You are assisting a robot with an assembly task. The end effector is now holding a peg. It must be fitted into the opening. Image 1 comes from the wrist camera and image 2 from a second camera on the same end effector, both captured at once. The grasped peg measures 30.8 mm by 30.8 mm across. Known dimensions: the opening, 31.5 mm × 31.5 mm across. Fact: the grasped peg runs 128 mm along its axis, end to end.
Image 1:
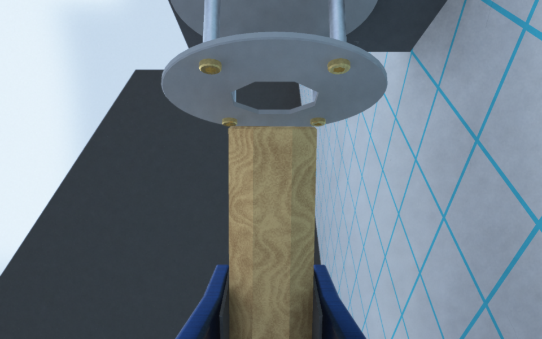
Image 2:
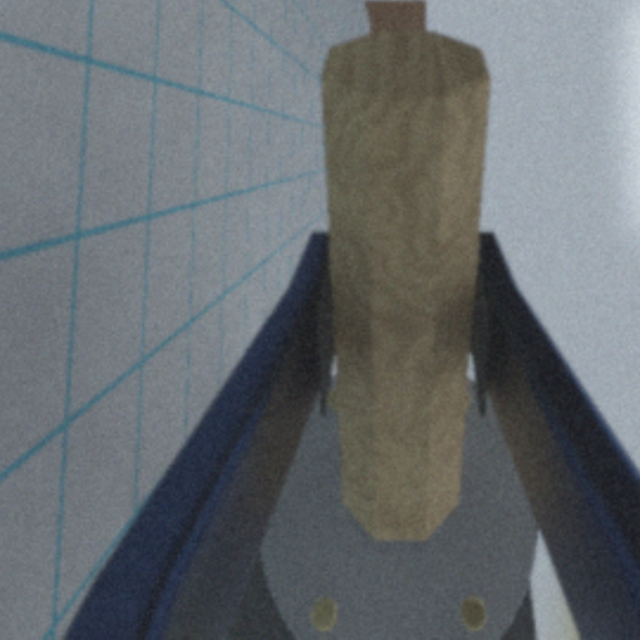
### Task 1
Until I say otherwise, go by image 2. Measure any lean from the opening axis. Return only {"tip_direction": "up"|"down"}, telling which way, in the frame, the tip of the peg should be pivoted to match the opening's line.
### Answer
{"tip_direction": "up"}

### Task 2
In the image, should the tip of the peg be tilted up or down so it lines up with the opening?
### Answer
up

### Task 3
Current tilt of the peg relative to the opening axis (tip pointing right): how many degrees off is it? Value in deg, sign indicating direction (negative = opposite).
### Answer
-1
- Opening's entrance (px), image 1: [274, 99]
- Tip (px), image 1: [272, 126]
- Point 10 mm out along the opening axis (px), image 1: [274, 125]
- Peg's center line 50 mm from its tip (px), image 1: [271, 258]
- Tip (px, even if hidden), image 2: [400, 480]
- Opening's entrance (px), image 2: [398, 486]
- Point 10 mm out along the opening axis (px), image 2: [398, 476]
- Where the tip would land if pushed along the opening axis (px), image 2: [400, 490]
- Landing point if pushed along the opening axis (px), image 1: [272, 98]
